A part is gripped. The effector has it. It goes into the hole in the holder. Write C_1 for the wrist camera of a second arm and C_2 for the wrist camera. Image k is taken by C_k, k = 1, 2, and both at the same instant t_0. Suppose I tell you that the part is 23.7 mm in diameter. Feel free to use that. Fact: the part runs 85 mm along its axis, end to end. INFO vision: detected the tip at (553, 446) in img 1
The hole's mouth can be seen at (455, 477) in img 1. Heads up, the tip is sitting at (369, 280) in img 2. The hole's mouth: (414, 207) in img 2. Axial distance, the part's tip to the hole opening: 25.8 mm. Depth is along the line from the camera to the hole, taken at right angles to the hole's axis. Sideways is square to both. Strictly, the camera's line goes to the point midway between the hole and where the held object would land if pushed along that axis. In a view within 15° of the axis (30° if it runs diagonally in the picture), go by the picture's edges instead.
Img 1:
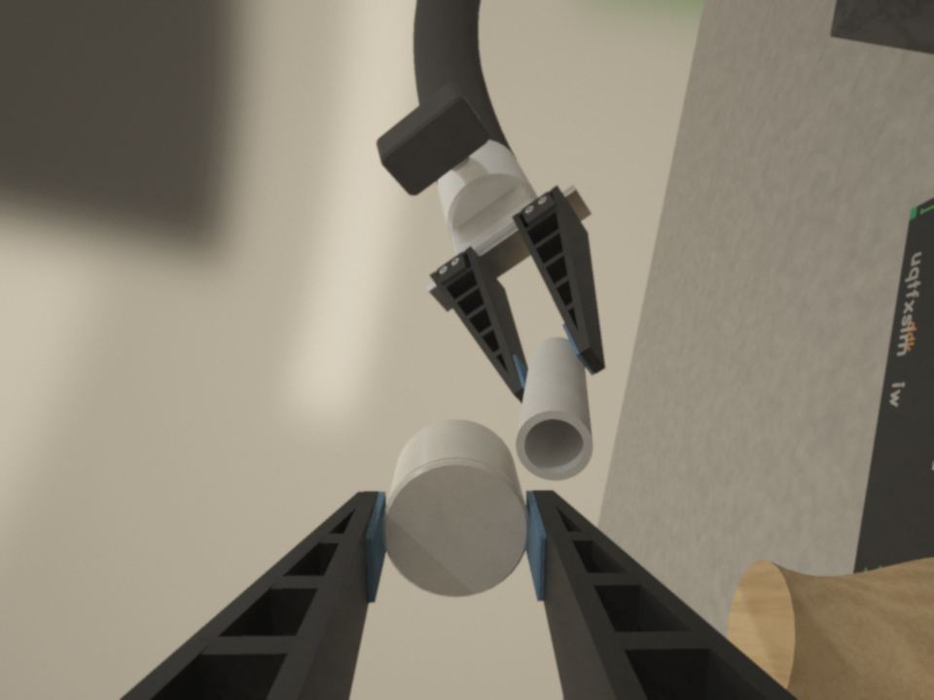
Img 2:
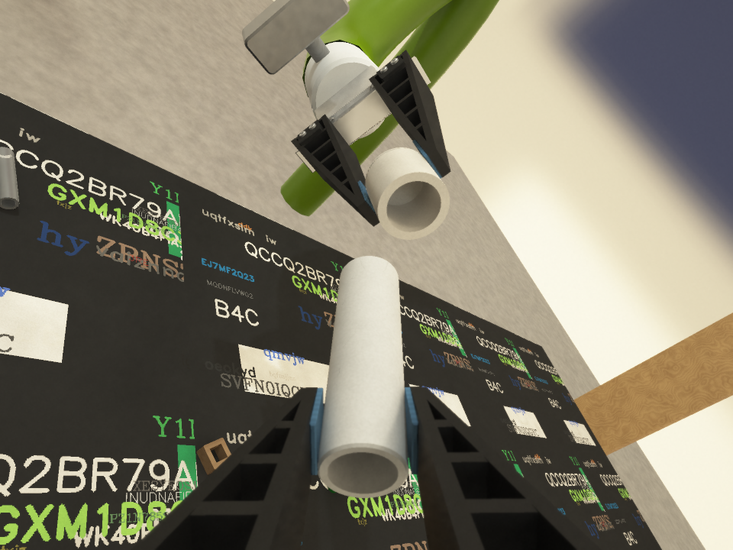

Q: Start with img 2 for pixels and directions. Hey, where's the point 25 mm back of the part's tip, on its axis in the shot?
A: (367, 321)
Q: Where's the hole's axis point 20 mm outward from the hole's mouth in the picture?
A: (427, 229)
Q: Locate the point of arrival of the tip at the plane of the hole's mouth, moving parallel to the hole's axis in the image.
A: (358, 248)
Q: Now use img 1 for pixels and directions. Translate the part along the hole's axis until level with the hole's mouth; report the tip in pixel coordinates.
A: (569, 478)
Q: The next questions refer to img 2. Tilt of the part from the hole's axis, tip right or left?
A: Right
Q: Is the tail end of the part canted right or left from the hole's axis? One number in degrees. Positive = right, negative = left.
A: -11
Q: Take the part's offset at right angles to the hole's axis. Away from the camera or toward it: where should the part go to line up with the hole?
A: Toward it
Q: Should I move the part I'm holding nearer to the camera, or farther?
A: I should move it nearer.
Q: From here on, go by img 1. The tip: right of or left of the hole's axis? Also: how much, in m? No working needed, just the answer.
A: Right, 0.0294 m
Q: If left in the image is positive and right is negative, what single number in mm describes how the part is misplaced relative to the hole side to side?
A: -29.4 mm
